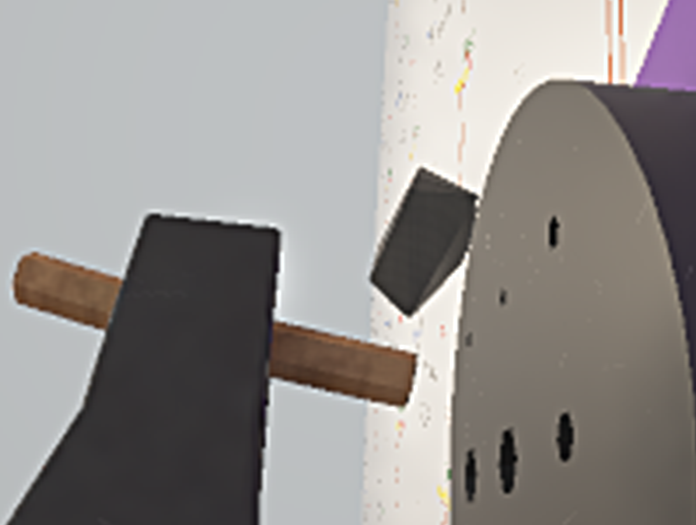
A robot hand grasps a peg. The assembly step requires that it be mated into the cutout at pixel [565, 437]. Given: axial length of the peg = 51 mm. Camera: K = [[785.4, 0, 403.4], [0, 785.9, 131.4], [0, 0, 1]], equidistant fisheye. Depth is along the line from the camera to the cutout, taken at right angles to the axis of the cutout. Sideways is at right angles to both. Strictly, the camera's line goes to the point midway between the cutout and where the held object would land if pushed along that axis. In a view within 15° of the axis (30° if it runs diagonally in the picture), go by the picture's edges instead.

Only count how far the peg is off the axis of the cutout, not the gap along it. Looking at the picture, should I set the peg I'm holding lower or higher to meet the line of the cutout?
lower
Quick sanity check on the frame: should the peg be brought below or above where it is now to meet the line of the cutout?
Below
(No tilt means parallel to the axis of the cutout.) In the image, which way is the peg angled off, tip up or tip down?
Tip down
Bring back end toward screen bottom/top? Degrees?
Toward screen bottom, 10°
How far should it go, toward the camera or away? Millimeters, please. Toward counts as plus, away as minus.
-10 mm
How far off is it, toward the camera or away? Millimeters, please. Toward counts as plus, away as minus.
+10 mm
